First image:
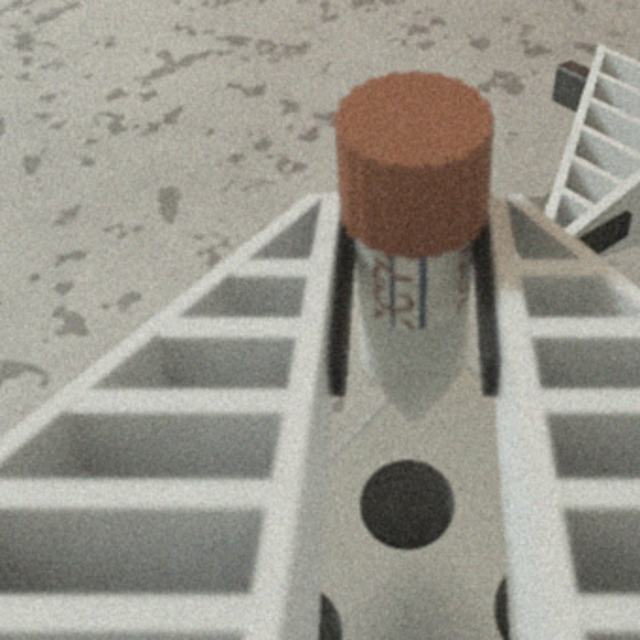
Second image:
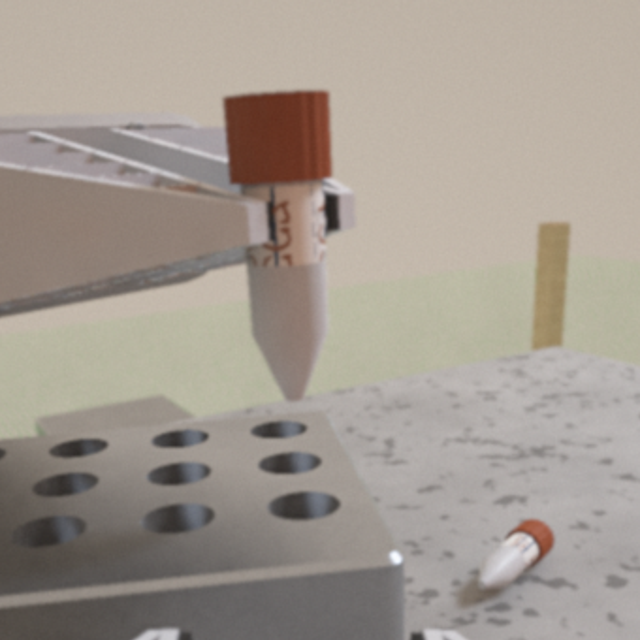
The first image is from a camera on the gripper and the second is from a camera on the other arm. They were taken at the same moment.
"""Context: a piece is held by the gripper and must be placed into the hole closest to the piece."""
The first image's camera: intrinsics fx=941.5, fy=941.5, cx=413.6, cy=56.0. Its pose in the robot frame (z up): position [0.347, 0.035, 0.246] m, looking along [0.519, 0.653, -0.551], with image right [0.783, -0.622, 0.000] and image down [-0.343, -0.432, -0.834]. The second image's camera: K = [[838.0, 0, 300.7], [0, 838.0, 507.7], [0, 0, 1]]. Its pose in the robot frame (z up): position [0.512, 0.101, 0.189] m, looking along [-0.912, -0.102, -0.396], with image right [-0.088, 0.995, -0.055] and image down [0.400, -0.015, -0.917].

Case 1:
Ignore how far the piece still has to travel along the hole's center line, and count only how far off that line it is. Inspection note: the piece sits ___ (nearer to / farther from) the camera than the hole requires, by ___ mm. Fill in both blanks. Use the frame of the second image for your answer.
Nearer to, 1 mm
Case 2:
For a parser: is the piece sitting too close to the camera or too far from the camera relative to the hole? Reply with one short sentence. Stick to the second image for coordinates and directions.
It is too close to the camera.
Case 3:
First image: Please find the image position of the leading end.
(414, 411)
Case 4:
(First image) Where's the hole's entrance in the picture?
(407, 502)
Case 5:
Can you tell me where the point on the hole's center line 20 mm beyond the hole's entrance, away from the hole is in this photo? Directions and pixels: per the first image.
(406, 400)
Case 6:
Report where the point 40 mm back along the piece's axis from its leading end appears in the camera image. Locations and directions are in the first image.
(414, 132)
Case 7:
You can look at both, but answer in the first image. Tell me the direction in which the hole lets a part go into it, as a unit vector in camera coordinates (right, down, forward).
[0.00, 0.83, 0.55]
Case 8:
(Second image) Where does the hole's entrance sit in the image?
(303, 505)
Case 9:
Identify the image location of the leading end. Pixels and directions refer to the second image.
(294, 398)
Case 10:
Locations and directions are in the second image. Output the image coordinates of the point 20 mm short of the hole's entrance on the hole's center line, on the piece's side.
(297, 385)
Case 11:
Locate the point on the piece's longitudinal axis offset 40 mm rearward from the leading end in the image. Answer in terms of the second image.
(276, 110)
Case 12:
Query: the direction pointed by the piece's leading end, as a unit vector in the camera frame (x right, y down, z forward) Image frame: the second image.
[0.05, 0.92, 0.40]
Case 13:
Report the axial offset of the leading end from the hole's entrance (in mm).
18 mm
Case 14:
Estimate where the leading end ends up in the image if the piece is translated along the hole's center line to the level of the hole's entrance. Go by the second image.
(300, 507)
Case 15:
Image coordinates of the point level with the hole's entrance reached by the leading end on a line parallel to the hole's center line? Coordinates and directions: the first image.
(414, 502)
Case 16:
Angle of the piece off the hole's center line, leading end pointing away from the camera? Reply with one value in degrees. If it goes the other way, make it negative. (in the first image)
0
